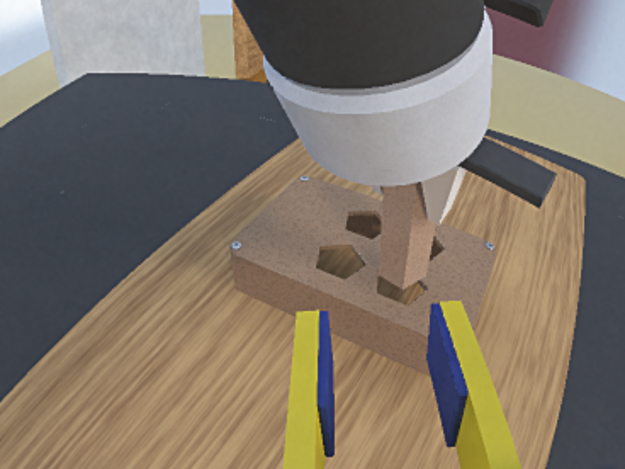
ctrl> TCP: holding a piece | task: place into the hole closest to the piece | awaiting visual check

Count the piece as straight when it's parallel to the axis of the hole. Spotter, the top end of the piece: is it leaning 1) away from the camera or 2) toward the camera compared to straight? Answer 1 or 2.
2
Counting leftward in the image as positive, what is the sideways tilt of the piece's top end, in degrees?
5°
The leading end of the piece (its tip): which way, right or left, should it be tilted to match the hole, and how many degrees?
Left, 5°
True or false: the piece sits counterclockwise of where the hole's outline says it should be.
False.
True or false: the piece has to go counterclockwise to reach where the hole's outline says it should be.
True.
